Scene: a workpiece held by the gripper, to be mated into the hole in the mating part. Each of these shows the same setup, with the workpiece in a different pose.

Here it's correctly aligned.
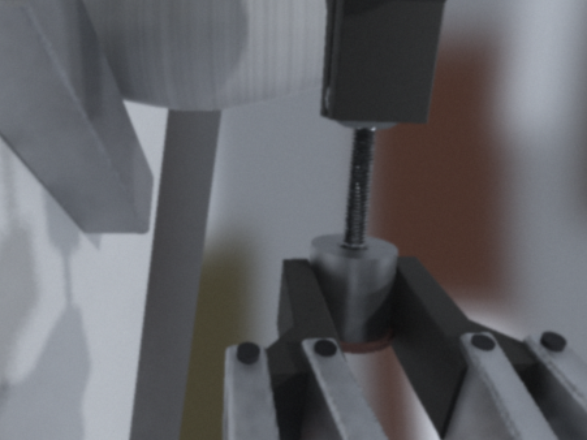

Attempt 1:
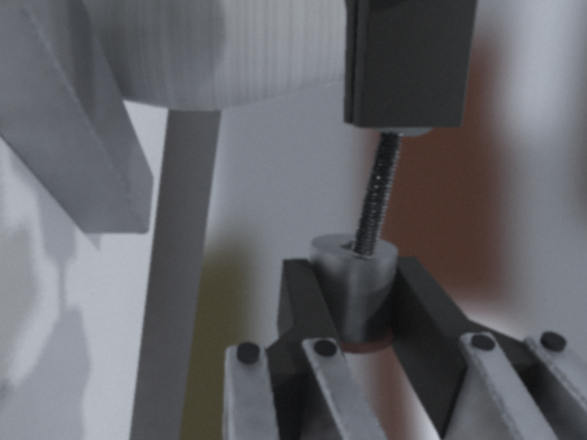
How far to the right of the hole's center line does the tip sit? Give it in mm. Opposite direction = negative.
2.3
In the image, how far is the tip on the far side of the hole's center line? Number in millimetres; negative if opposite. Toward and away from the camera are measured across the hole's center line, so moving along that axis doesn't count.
-8.1

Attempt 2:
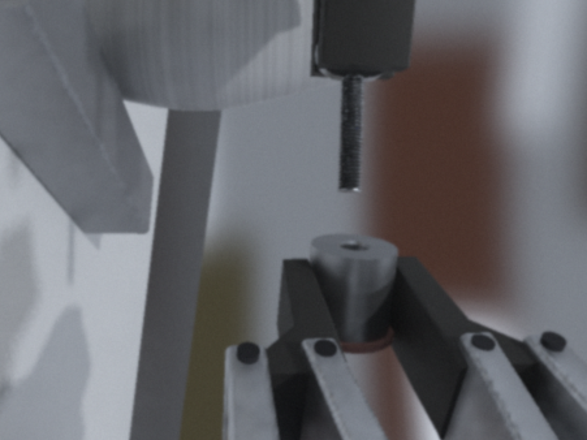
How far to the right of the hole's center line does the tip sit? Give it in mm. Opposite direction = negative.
-2.3
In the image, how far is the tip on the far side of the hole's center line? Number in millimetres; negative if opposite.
3.2

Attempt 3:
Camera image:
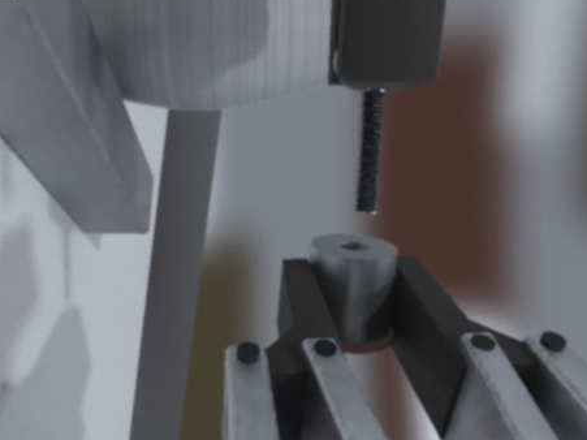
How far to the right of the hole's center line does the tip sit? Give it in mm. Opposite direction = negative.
2.1
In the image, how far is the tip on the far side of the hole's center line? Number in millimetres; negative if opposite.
-2.1

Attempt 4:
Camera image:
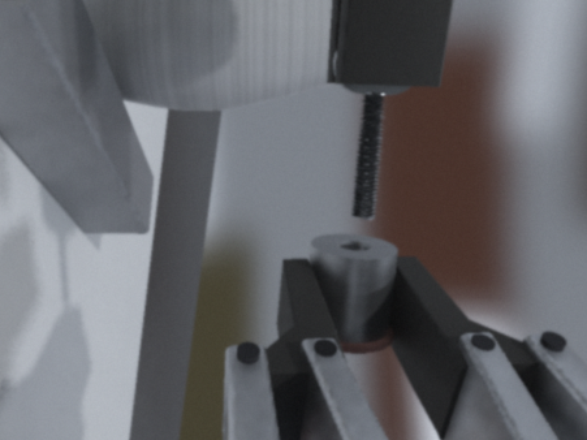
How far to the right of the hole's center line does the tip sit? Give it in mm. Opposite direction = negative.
1.5
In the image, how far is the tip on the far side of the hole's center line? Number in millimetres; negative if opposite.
-3.7

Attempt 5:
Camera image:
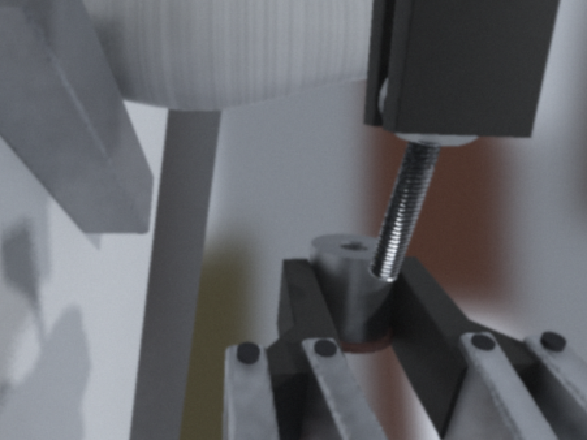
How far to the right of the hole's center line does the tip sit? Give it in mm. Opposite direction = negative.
6.9
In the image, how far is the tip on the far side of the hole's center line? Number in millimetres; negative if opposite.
-26.3

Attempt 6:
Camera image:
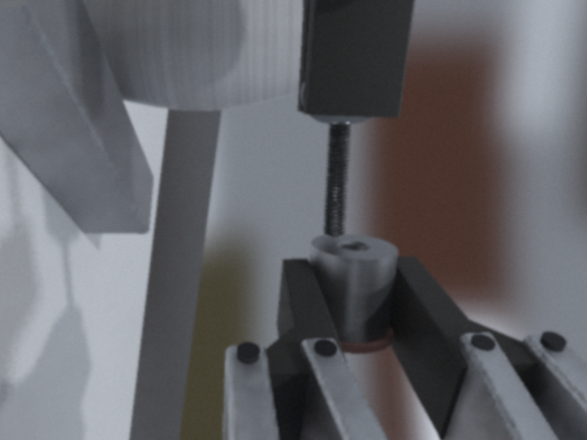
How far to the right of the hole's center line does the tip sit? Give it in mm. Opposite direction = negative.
-5.2
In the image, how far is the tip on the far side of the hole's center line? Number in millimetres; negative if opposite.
3.7

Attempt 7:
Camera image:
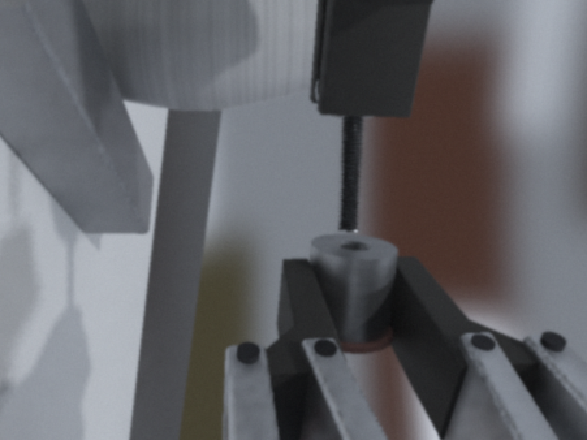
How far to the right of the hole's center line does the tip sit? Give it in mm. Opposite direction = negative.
-1.7
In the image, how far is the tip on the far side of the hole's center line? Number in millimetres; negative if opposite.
1.4
